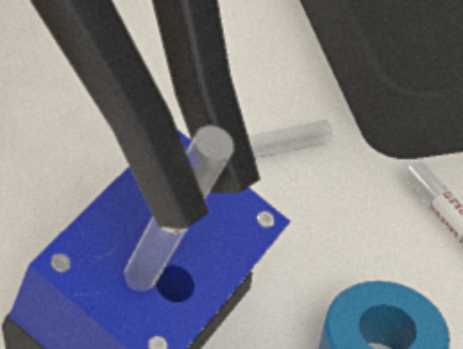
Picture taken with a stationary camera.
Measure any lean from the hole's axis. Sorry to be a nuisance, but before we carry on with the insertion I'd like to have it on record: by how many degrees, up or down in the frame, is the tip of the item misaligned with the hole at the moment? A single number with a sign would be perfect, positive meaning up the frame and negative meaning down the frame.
-3°
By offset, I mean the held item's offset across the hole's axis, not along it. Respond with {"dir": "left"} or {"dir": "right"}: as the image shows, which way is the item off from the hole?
{"dir": "left"}
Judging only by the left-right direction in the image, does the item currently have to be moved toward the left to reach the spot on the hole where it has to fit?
No
